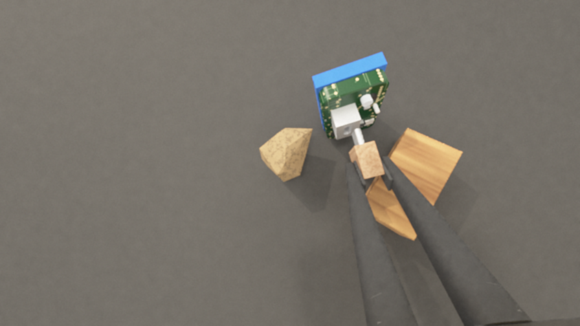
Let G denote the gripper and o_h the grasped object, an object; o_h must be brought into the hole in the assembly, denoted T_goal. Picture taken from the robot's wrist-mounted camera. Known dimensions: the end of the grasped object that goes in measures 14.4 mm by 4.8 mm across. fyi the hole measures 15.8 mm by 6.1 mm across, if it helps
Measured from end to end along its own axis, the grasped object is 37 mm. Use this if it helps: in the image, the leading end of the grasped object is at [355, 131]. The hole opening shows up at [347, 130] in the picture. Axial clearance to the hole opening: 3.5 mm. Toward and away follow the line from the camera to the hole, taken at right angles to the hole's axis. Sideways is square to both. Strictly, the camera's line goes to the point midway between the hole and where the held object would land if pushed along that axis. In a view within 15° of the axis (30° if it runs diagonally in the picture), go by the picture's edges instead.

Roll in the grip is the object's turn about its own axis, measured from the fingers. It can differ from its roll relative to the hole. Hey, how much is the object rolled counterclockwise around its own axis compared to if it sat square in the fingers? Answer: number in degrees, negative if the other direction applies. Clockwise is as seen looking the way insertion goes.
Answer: -0.7
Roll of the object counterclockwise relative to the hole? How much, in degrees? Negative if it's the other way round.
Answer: -4.7
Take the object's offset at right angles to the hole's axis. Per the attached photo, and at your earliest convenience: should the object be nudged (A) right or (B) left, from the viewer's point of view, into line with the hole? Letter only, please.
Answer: B
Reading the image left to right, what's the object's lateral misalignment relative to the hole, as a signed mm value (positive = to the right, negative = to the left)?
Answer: +5.6 mm
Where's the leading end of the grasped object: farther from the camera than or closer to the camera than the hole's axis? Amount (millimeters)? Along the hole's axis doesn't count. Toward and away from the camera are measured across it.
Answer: Can't tell exactly from this view: somewhere between 3.0 mm closer and 7.0 mm farther. A closer look or another angle would help.
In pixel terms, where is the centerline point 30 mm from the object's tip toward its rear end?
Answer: [366, 168]
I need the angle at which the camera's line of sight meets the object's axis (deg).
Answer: 76.9 deg
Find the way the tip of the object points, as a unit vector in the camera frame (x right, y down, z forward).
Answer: [-0.23, -0.96, 0.16]
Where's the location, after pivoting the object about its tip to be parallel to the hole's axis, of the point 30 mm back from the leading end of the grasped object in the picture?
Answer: [368, 167]
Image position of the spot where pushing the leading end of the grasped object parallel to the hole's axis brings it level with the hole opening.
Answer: [354, 127]
